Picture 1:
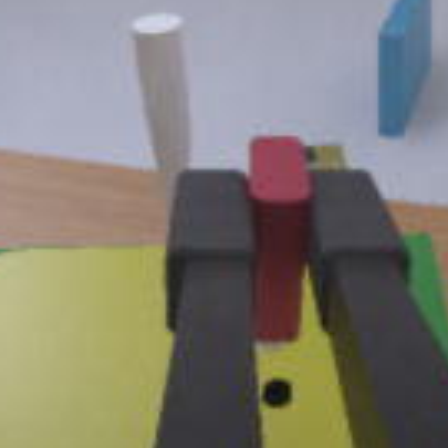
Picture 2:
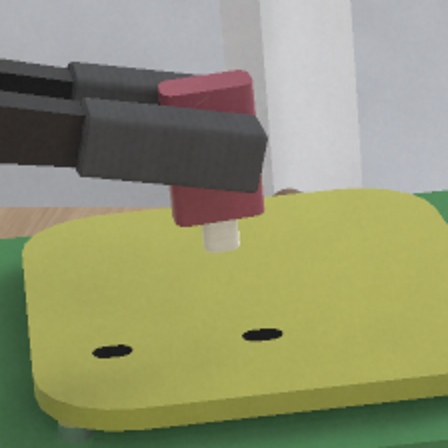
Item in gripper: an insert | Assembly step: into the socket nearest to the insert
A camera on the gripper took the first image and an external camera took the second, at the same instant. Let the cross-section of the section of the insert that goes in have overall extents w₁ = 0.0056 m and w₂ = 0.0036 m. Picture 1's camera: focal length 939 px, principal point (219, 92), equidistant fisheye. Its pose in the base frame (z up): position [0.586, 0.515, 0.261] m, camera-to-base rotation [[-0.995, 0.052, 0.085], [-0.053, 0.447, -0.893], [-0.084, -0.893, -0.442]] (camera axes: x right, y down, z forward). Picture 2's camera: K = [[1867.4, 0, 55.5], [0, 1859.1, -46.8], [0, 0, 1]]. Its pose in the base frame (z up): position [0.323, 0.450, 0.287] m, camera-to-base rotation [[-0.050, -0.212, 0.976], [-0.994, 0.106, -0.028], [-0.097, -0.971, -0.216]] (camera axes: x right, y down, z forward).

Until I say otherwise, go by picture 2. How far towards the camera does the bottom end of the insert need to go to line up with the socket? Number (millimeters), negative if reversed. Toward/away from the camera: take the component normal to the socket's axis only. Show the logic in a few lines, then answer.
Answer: Picture 2: tip at (221, 246), socket at (262, 334)
Picture 1: tip at (271, 339), socket at (277, 393)
Let g be the gap along the axis, d the offset away from picture 2's camera, and s the offset to the right in picture 2
s ≈ -5.1 mm
In picture 2 it looks 13.6 mm out along the axis: 0.91 g + 0.42 d = 13.6
In picture 1 it looks -0.4 mm across the axis (right is positive): -0.99 d + 0.16 s = -0.4
Solving: g = 15.1 mm, d = -0.4 mm
So: -0.4

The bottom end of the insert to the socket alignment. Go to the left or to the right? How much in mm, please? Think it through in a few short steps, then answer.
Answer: Tip at (221, 246), socket at (262, 334)
Gap along the axis ≈ 15.2 mm
Pushed straight in, it lands at (229, 338)
Its miss has a component of 33.2 px to the left
Scale that way ≈ 6.49 px/mm
Offset = 33.2 / 6.49 = 5.1 mm
So: 5.1 mm right

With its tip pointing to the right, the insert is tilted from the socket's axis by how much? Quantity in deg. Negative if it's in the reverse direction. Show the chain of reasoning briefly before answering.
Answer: Tip at (221, 246)
20 mm back along its center line: (209, 127)
If it were straight, that would be at (211, 122)
The difference has a component of 2.2 px to the left
At about 6.68 px/mm, that's 2.2 / 6.68 = 0.3 mm
Its tail end leans asin(0.3 / 20) = 1° that way, so its tip points to the right
So: 1

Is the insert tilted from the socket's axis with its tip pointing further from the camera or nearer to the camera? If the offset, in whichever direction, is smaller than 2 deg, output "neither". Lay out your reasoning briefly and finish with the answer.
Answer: If it were straight, the insert would be seen about 68° from end-on
It's seen about 63° from end-on
Its tail end leans 68 - 63 = 5° nearer to the camera, so its tip points further from the camera
So: Further
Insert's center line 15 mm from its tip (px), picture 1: (275, 250)
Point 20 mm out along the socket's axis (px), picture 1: (270, 287)
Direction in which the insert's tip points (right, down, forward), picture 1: [0.00, 0.88, 0.47]
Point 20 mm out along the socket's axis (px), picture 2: (252, 213)
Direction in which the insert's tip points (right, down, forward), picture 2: [0.12, 0.95, 0.30]
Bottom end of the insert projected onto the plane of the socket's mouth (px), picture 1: (276, 418)

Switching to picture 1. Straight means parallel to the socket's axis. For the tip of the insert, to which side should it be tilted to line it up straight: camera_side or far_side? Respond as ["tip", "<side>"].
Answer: ["tip", "camera_side"]

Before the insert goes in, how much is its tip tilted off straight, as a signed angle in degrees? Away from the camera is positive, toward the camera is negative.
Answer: +2°
